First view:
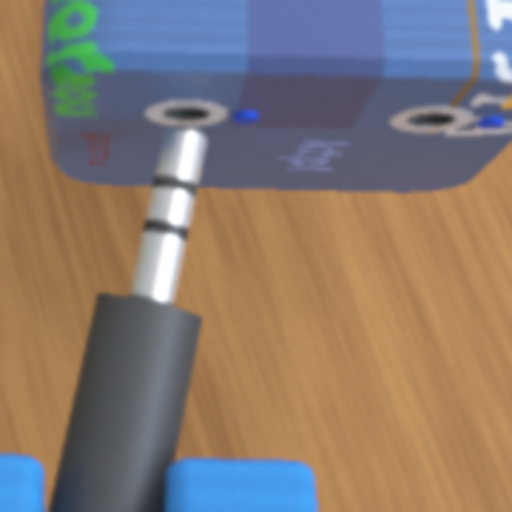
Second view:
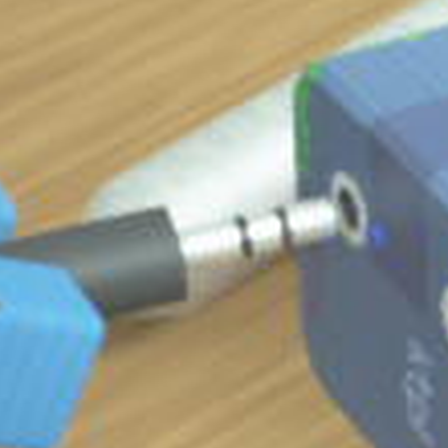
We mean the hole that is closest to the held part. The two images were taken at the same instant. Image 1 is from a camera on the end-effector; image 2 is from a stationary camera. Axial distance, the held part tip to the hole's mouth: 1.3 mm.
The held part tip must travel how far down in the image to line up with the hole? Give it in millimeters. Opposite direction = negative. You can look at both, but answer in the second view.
0

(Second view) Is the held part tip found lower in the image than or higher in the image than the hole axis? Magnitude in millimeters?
0 mm

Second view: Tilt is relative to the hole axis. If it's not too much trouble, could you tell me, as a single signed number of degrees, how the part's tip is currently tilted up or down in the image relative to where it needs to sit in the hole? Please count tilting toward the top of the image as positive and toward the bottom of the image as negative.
-3.4°

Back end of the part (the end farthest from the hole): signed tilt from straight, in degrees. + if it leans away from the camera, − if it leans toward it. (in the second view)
11.5°
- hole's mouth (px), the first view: (186, 113)
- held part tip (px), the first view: (186, 130)
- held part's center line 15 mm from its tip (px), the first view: (146, 319)
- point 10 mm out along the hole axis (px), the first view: (185, 238)
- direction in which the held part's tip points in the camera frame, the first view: [0.22, -0.91, 0.34]
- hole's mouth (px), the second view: (349, 208)
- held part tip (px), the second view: (335, 215)
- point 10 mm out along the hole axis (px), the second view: (242, 240)
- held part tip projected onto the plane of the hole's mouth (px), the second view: (349, 210)
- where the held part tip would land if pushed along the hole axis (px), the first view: (186, 114)

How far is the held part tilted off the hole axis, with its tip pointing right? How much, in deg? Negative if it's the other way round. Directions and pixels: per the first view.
11.6
